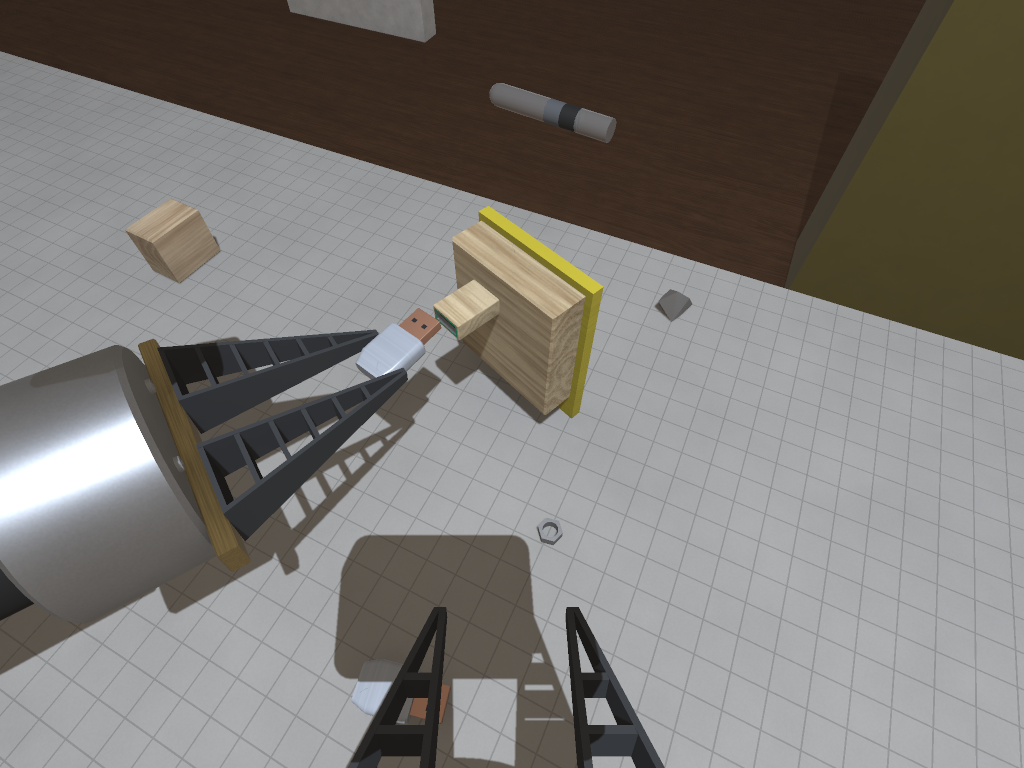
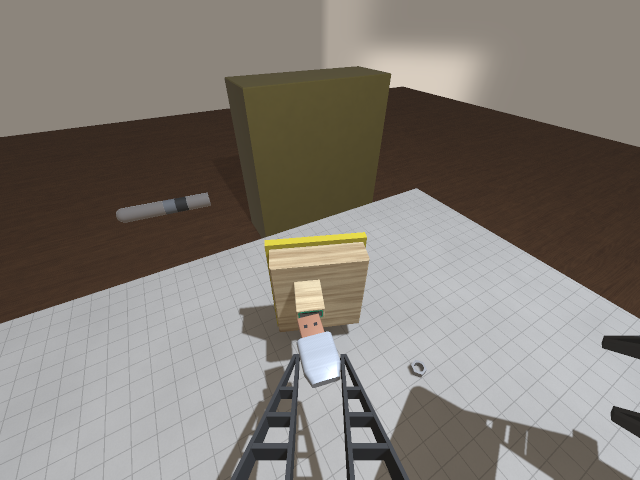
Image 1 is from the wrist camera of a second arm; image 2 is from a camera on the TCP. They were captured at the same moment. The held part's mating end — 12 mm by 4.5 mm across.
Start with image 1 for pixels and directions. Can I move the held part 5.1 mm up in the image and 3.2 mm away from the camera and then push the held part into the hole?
No. That move goes the wrong way. Swing the held part's tail end 10° up in the image, pivoting on its leading end. Shift the held part 5.1 mm down in the image and 3.2 mm away from the camera. Then guide it straight in.
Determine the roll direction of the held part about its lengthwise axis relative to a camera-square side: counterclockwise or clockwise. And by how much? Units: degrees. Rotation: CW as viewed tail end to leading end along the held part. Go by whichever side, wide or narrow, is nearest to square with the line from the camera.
Counterclockwise, 35°
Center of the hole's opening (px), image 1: x=445, y=322
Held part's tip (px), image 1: x=430, y=317
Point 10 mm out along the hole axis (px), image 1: x=426, y=335
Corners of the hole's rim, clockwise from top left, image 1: x=435, y=309, x=455, y=327, x=456, y=335, x=437, y=318
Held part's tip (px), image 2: x=307, y=317
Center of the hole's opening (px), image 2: x=310, y=314
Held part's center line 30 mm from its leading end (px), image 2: x=323, y=373
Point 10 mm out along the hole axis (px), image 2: x=312, y=330
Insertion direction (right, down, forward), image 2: [-0.13, -0.63, 0.76]
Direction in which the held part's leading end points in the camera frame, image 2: [-0.28, -0.68, 0.68]
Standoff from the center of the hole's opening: 5.7 mm
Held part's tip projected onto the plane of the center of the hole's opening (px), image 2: x=306, y=309
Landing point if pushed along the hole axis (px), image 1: x=441, y=310
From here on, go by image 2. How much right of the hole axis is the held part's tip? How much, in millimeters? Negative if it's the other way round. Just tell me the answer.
-1.8
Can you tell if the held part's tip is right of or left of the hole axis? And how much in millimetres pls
Left, 1.8 mm
